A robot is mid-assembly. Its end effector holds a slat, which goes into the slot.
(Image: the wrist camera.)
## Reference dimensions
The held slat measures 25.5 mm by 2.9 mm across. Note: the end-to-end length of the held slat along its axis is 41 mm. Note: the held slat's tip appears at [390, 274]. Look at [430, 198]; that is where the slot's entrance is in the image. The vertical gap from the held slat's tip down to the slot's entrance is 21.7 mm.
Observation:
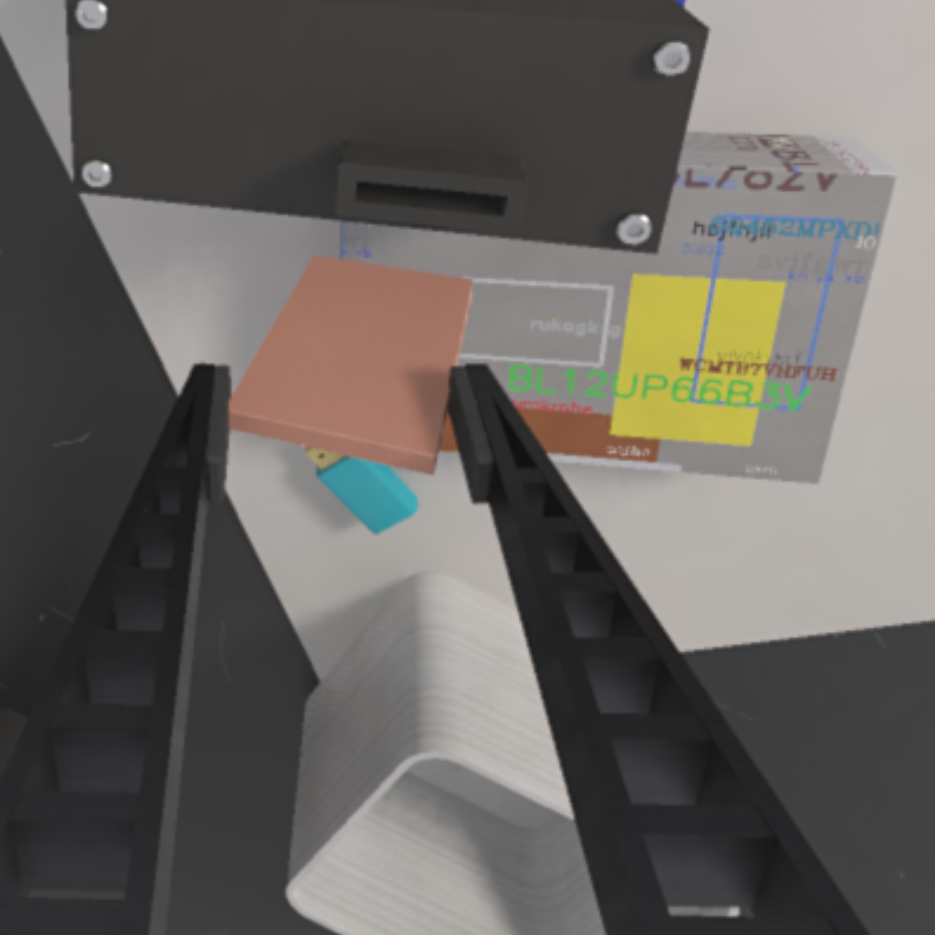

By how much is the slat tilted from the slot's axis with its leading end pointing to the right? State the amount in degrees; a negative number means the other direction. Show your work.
Leading end at [390, 274]
30 mm back along its center line: [346, 386]
If it were straight, that would be at [388, 397]
The difference has a component of 41.3 px to the left
At about 7.83 px/mm, that's 41.3 / 7.83 = 5.3 mm
Its rear end leans asin(5.3 / 30) = 10° that way, so its leading end points to the right
Answer: 10
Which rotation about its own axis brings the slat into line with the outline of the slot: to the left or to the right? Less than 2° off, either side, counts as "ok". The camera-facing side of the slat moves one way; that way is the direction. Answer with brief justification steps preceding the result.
Across its leading end, its midline runs from [313, 262] to [472, 287]
Matched to the slot, that would run from [313, 258] to [472, 291]
So it's rolled about 3° to the left
Answer: Right
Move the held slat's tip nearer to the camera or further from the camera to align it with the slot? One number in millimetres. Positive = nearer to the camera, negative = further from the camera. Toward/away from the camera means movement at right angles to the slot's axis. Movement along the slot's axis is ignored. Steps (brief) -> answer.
Leading end at [390, 274], slot at [430, 198]
Gap along the axis ≈ 21.7 mm
Pushed straight in, it lands at [392, 212]
Its miss has a component of 13.1 px further from the camera
Scale that way ≈ 4.95 px/mm
Offset = 13.1 / 4.95 = 2.6 mm
Answer: 2.6
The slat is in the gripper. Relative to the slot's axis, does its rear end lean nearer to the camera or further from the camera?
Nearer
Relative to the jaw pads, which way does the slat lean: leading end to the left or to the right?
Right
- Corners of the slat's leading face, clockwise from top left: [313, 254], [473, 278], [472, 295], [313, 269]
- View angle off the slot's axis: 26°
